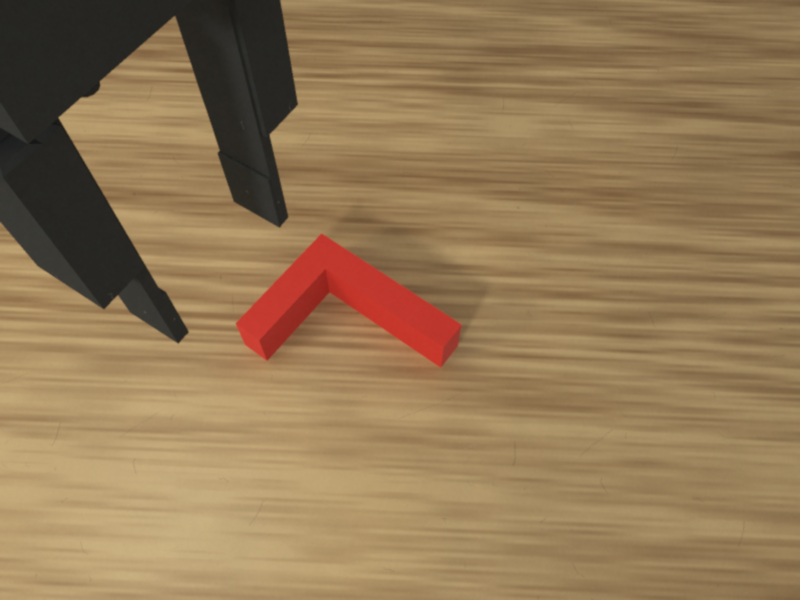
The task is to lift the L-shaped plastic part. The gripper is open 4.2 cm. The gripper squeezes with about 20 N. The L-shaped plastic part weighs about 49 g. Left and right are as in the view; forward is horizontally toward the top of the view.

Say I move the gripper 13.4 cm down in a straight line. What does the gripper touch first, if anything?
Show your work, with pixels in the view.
Path of the gripper's tip: (212, 263) to (278, 415)
Height above the table: 16.0 cm to 2.6 cm
Nothing is in the way.
Answer: Nothing
